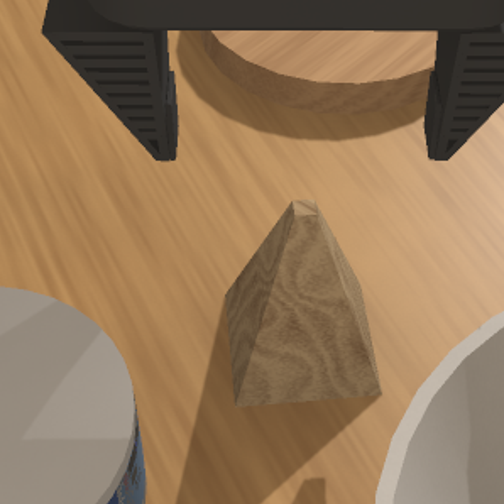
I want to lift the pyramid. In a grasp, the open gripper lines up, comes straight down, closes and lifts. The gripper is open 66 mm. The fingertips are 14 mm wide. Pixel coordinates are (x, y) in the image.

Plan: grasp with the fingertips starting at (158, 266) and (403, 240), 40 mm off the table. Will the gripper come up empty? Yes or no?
No
